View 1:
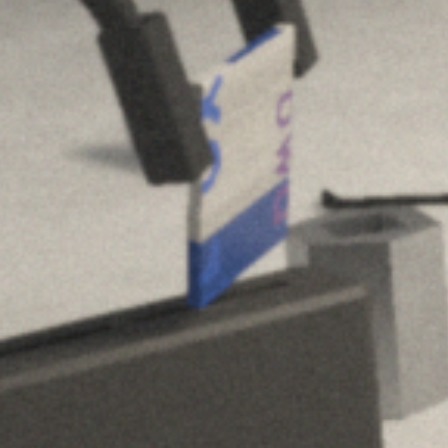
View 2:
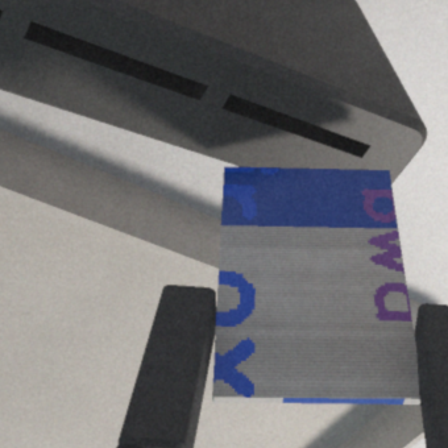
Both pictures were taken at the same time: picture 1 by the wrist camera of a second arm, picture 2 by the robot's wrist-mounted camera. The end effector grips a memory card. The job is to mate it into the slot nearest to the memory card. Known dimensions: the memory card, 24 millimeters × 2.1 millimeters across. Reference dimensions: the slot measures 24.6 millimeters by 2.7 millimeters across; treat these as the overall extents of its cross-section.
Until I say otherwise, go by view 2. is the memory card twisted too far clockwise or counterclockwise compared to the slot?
counterclockwise
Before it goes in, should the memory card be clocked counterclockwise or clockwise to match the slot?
clockwise
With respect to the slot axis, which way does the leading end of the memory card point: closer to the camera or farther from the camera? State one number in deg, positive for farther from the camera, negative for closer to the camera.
-9
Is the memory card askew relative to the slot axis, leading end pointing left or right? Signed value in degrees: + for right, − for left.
11
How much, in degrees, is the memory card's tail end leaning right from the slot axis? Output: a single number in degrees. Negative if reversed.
-11
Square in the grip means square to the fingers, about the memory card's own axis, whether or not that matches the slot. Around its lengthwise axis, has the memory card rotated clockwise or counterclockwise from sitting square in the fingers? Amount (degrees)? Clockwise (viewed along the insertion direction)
clockwise, 3°
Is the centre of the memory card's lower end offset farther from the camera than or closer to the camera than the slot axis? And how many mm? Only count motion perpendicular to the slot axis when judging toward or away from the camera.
farther, 4.6 mm
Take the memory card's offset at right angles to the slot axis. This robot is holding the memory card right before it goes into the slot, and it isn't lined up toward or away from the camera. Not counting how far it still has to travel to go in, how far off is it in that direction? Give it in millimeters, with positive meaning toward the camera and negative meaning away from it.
-4.6 mm
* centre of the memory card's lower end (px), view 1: (238, 270)
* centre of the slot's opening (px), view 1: (211, 301)
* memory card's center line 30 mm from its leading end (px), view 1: (242, 67)
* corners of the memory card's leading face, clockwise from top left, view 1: (186, 305), (274, 234), (287, 238), (200, 309)
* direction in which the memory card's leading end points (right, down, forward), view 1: [-0.03, 0.91, 0.41]
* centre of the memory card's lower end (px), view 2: (306, 171)
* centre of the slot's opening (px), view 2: (299, 127)
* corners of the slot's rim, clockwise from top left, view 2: (230, 93), (371, 145), (361, 158), (221, 108)
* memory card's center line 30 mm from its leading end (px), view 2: (316, 382)
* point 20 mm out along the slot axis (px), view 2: (330, 227)
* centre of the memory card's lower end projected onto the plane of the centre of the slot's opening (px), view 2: (300, 151)
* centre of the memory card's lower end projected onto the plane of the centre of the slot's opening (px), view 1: (241, 302)
